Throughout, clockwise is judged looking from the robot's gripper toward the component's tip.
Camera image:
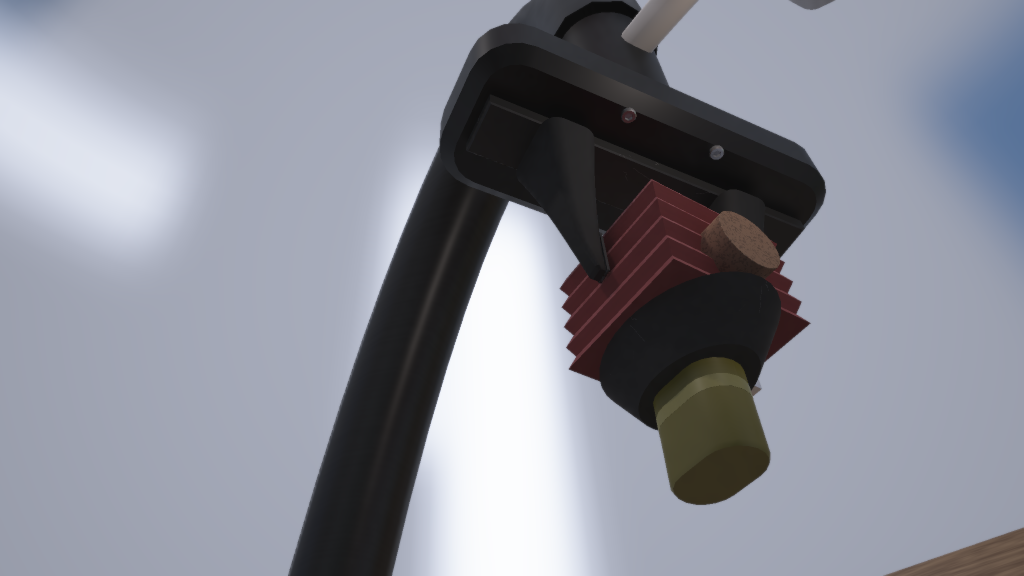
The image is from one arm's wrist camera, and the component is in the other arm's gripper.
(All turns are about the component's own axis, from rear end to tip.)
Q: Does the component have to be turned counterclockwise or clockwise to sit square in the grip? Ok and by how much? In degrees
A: Clockwise, 6°
